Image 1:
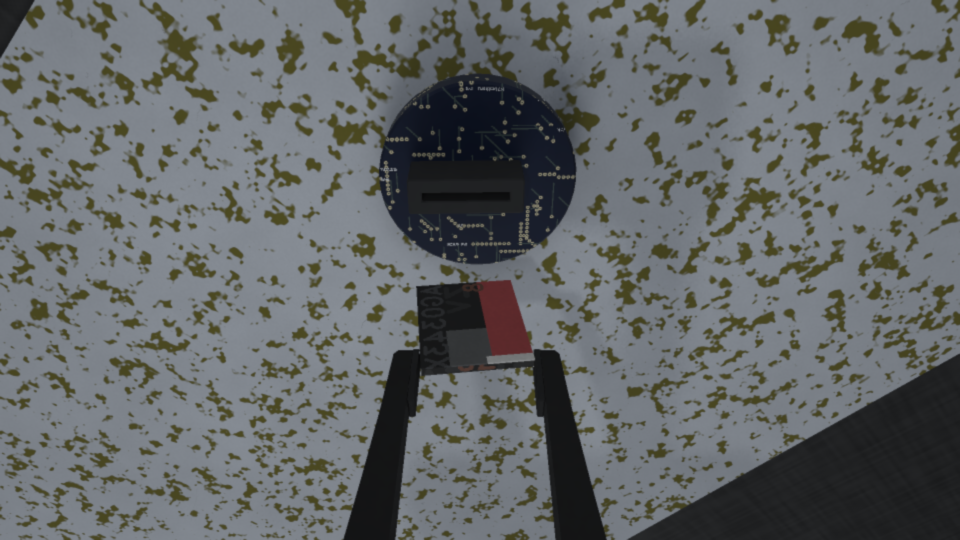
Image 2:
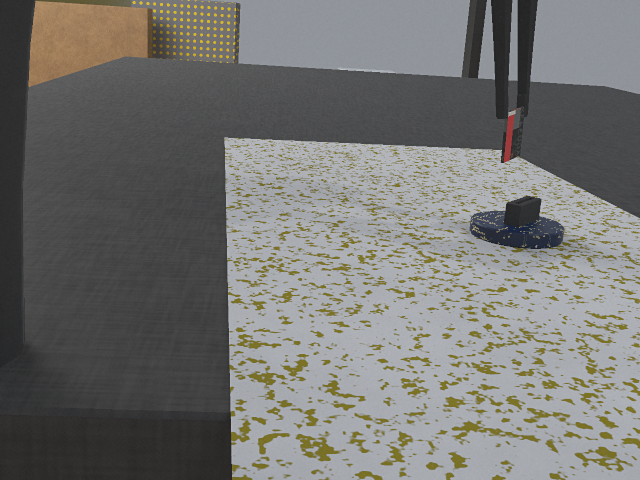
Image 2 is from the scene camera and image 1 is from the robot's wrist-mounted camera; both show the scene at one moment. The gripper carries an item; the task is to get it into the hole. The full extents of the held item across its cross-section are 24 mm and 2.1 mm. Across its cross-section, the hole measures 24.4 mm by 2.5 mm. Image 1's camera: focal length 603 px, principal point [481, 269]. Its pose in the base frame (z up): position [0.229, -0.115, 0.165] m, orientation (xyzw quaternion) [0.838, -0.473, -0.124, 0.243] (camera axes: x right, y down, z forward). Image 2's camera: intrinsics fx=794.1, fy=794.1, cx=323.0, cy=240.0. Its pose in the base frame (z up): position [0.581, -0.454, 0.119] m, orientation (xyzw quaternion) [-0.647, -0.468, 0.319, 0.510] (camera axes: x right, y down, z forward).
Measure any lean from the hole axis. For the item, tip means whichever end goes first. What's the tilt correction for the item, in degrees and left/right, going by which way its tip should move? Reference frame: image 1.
6° right
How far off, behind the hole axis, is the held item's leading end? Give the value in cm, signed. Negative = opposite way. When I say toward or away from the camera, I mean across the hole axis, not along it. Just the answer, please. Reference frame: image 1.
+1.34
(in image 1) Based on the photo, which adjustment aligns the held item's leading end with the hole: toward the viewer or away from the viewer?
toward
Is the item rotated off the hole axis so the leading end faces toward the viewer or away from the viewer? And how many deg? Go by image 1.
away, 1°
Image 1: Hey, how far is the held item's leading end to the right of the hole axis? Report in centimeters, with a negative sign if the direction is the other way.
-0.06
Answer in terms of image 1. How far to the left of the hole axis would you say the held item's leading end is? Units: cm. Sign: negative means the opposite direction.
+0.06
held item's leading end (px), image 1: [463, 285]
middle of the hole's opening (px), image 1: [466, 197]
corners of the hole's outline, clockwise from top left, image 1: [421, 193], [510, 192], [510, 200], [422, 201]
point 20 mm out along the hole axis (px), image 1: [466, 231]
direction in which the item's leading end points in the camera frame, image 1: [-0.12, -0.51, 0.85]
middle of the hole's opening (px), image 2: [524, 200]
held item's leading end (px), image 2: [510, 159]
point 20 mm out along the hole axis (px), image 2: [528, 169]
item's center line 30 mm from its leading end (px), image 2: [515, 112]
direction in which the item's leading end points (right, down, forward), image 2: [-0.01, 0.93, 0.36]
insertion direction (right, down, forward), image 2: [-0.06, 0.96, 0.28]
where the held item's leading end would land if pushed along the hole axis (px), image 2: [505, 196]
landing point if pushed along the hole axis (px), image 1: [463, 239]
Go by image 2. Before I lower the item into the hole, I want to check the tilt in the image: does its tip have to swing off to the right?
No
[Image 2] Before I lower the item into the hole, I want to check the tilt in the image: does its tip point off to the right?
Yes
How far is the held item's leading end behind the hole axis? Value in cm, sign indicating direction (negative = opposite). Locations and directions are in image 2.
+0.60
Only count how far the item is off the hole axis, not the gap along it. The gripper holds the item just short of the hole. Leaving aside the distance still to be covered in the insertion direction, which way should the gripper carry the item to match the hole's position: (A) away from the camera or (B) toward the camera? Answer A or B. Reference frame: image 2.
B
